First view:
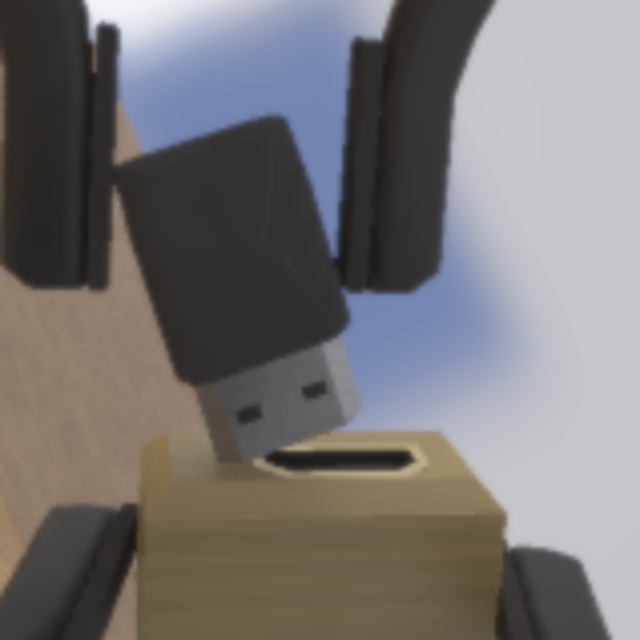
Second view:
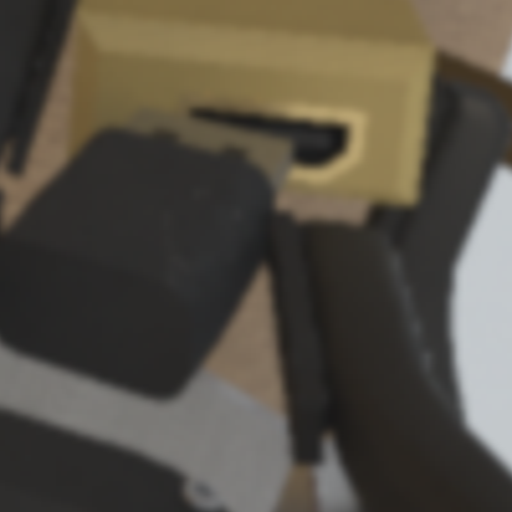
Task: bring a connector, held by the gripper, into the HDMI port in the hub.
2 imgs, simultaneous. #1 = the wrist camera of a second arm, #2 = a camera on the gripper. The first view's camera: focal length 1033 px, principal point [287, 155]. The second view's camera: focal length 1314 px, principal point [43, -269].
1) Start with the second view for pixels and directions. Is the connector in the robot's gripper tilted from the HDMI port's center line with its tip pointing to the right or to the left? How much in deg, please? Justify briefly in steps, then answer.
Tip at [214, 146]
20 mm back along its center line: [129, 259]
If it were straight, that would be at [223, 277]
The difference has a component of 92.4 px to the left
At about 13.56 px/mm, that's 92.4 / 13.56 = 6.8 mm
Its rear end leans asin(6.8 / 20) = 20° that way, so its tip points to the right
=> 20° right

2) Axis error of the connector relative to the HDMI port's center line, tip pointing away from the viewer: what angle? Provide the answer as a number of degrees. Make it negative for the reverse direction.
3
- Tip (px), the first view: [290, 435]
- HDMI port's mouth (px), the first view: [341, 460]
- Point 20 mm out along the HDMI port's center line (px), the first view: [355, 249]
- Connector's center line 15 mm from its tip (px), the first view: [243, 284]
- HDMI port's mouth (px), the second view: [268, 139]
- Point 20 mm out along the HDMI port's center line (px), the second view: [287, 265]
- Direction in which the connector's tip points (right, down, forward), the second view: [0.43, -0.14, 0.89]
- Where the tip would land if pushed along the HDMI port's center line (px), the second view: [213, 133]
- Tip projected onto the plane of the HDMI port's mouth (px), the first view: [289, 461]

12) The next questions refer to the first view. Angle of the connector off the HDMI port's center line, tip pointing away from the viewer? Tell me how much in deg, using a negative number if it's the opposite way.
5

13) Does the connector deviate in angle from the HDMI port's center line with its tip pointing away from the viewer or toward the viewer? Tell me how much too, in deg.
5° away

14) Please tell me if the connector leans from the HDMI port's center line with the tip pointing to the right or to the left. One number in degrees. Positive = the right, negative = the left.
20
